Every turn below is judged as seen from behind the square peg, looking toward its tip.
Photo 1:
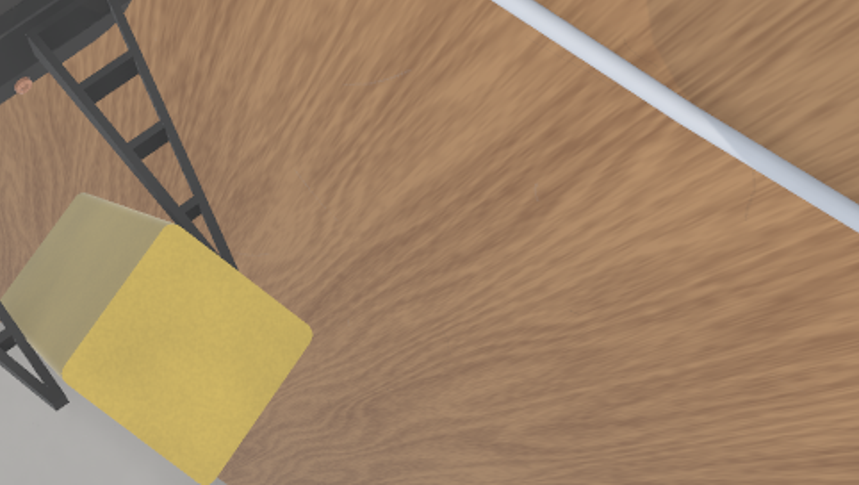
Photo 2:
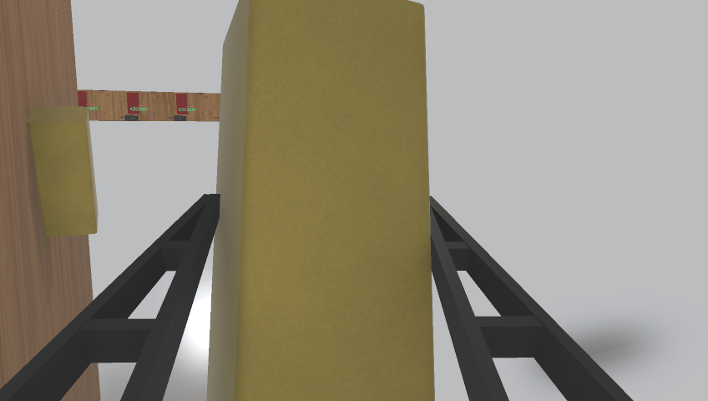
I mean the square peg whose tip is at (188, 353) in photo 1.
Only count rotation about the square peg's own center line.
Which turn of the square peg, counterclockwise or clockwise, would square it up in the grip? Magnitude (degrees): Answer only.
19 deg counterclockwise

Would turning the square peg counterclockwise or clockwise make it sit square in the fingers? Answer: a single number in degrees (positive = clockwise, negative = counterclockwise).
-19
